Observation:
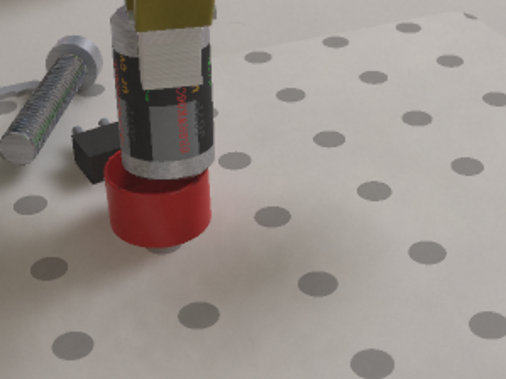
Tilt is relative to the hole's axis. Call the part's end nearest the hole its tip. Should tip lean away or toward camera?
away

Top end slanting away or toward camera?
away

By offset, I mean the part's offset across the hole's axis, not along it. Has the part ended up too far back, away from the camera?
No

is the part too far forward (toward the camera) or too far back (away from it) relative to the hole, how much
too far forward, 1.7 mm

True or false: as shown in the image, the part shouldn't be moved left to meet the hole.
False

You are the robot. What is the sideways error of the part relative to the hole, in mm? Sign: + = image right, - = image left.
+4.7 mm
